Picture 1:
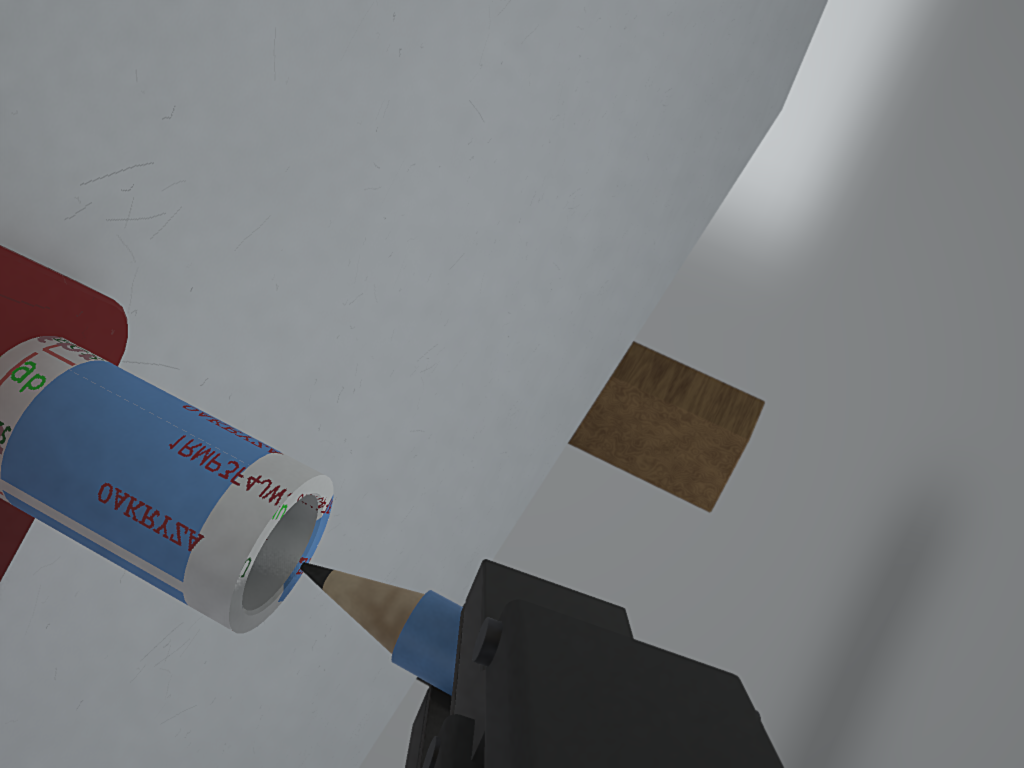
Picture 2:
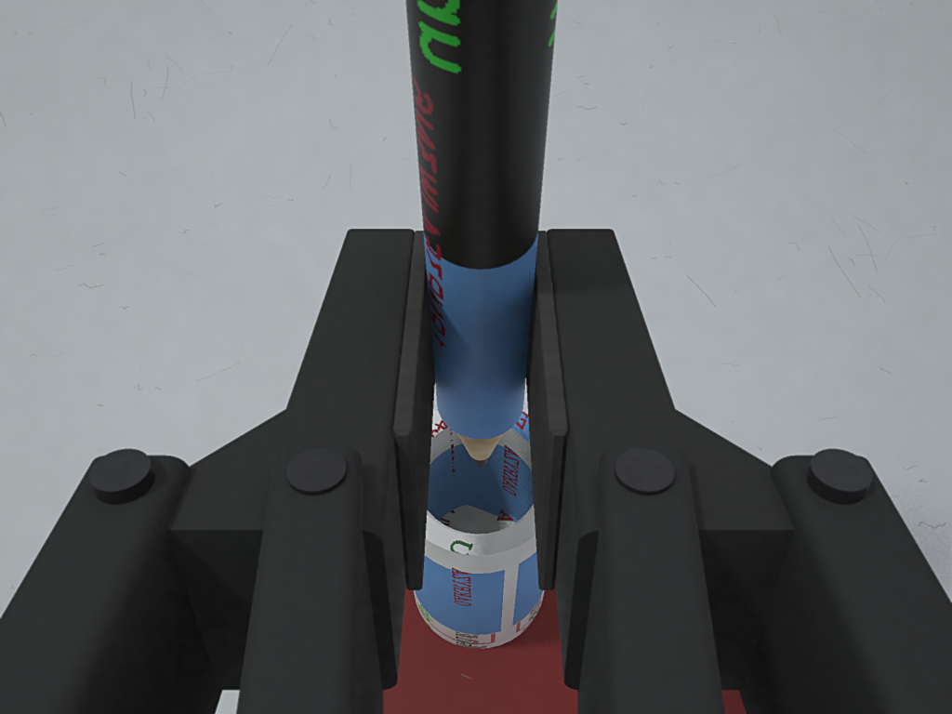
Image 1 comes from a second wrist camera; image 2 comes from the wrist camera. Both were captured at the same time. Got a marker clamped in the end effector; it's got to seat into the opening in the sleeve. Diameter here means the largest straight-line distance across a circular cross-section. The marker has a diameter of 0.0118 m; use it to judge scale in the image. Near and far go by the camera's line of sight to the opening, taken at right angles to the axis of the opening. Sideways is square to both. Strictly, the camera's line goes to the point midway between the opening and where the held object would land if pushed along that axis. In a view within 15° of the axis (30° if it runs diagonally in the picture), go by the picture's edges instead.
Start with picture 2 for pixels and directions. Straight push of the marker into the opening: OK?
Yes. It's lined up and straight, so push it straight in.
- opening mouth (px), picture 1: [284, 553]
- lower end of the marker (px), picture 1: [302, 565]
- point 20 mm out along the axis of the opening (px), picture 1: [396, 615]
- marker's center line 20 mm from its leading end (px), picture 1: [415, 627]
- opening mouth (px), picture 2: [478, 473]
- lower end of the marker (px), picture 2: [480, 464]
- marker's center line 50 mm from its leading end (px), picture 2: [480, 257]
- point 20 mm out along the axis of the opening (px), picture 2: [478, 410]
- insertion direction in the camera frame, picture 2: [0.00, 0.54, 0.84]
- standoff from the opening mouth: 3.4 mm
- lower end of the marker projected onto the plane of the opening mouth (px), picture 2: [480, 473]
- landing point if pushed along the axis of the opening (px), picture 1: [283, 555]
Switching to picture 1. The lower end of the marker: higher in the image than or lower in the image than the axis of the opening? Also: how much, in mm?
lower, 0.3 mm
